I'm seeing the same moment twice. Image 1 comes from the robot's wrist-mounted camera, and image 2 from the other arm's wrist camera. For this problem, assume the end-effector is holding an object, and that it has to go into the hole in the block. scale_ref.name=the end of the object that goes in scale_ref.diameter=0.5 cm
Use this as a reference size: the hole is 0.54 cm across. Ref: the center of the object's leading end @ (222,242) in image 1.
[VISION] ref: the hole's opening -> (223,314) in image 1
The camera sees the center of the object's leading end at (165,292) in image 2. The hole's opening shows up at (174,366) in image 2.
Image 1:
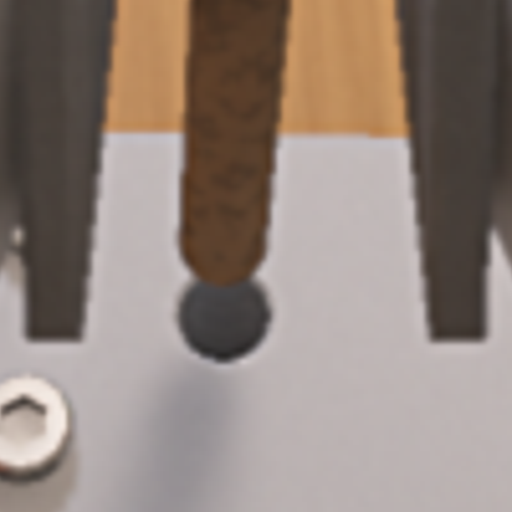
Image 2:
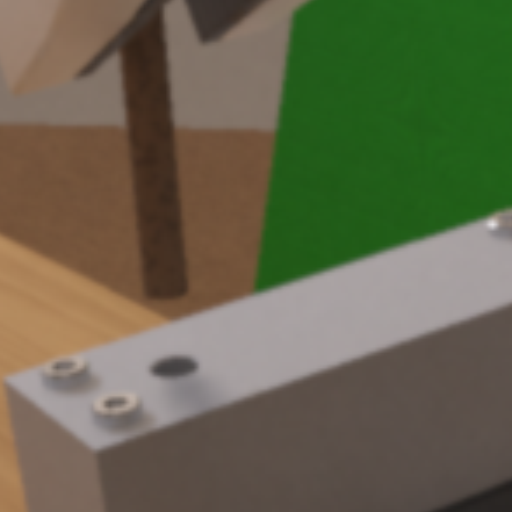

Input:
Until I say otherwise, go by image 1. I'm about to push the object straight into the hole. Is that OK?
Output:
No. Swing the object's tail end 2 degrees to the left, pivoting on its tip. Then guide it straight in.
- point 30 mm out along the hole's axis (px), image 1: (218,42)
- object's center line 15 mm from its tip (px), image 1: (232,103)
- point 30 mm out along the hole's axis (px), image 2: (140,109)
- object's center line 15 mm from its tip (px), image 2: (153,161)
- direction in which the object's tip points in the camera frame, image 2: [0.08, 0.90, 0.42]
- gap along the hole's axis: 9 mm
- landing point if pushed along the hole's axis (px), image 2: (175,366)
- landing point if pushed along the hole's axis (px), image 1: (224,316)
